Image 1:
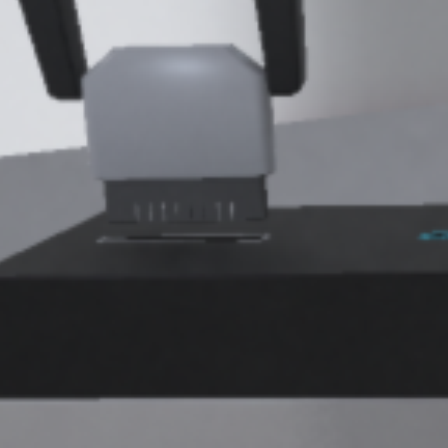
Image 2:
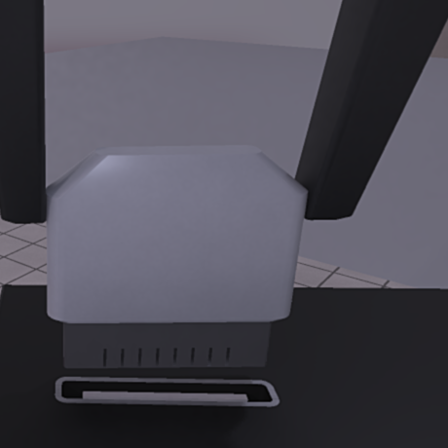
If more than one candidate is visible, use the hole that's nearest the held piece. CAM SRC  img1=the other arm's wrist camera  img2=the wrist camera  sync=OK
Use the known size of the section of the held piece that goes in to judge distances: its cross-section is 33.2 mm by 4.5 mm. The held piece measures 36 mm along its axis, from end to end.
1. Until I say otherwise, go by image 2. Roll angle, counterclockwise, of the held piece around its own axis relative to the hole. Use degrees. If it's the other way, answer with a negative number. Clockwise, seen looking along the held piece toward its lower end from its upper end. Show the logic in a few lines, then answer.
Across its lower end, its midline runs from (63, 361) to (262, 360)
Matched to the hole, that would run from (63, 359) to (263, 362)
So it's rolled about 2° counterclockwise
=> 2
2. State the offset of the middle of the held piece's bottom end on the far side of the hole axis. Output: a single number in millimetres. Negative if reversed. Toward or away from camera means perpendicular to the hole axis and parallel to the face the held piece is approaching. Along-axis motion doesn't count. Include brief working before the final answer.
Image 2: lower end at (162, 361), hole at (164, 391)
Image 1: lower end at (188, 220), hole at (183, 238)
Let g be the gap along the axis, d the offset away from image 2's camera, and s the offset to the right in image 2
s ≈ -0.6 mm
In image 2 it looks 4.9 mm out along the axis: 0.81 g + 0.58 d = 4.9
In image 1 it looks 3.7 mm out along the axis: 0.98 g + 0.16 d - 0.09 s = 3.7
Solving: g = 3.0 mm, d = 4.2 mm
=> 4.2
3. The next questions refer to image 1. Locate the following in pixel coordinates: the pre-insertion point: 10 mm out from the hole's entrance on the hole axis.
(178, 191)
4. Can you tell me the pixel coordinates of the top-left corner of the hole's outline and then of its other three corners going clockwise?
(99, 242), (108, 237), (265, 235), (259, 240)
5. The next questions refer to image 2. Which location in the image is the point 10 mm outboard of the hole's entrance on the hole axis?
(168, 338)
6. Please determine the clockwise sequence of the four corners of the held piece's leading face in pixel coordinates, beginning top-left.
(63, 354), (258, 352), (266, 368), (64, 369)
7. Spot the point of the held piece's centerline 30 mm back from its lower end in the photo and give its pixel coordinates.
(174, 191)
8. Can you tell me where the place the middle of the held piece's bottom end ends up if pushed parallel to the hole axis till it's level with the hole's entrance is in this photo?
(161, 376)
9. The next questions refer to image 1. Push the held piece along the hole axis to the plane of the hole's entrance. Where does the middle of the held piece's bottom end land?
(189, 235)
